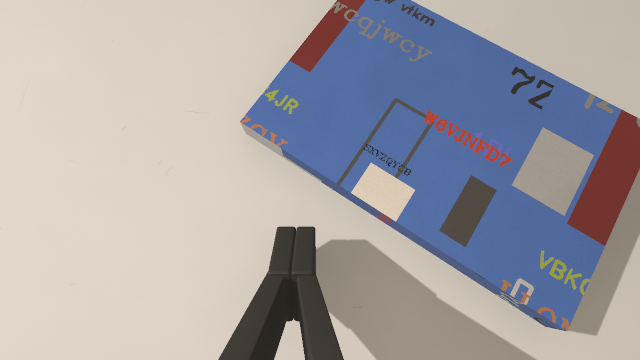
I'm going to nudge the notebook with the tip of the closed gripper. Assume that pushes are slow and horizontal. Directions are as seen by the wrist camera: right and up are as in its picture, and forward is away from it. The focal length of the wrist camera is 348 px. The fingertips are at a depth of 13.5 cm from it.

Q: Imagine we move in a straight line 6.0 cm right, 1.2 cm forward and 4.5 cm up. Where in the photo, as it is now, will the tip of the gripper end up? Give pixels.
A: [442, 136]

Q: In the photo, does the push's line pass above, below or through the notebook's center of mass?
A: Through it

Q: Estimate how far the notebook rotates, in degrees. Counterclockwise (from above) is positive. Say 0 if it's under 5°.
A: 0
